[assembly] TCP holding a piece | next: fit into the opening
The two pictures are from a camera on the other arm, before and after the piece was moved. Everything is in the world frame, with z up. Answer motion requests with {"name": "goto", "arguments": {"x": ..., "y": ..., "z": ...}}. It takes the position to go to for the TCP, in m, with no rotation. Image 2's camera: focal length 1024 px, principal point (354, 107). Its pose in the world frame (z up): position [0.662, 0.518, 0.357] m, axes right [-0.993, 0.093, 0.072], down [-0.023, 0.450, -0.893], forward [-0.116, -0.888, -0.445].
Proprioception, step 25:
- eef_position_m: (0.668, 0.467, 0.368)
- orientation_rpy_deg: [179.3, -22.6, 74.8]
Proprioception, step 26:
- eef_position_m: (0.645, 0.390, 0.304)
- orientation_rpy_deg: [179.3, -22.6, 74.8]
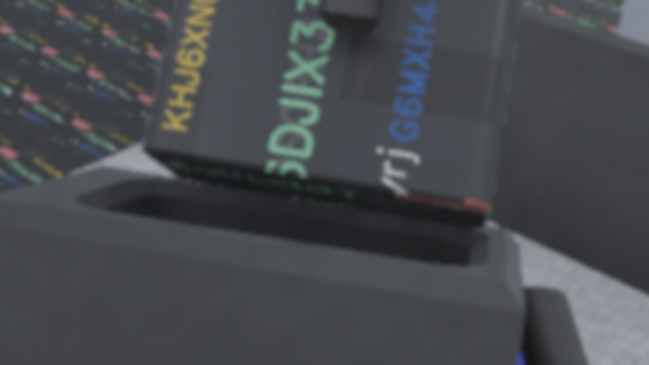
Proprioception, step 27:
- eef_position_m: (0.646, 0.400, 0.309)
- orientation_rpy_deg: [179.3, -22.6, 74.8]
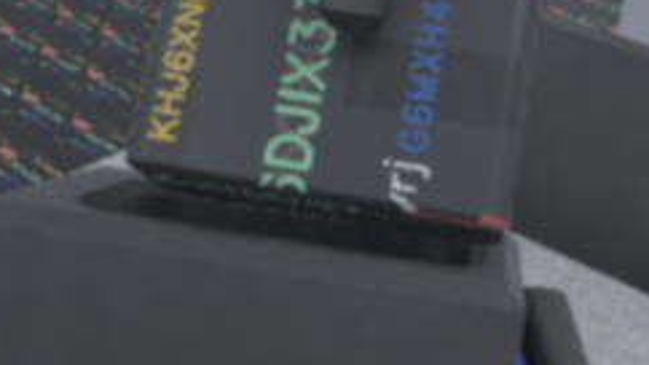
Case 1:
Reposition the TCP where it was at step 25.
{"name": "goto", "arguments": {"x": 0.668, "y": 0.467, "z": 0.368}}
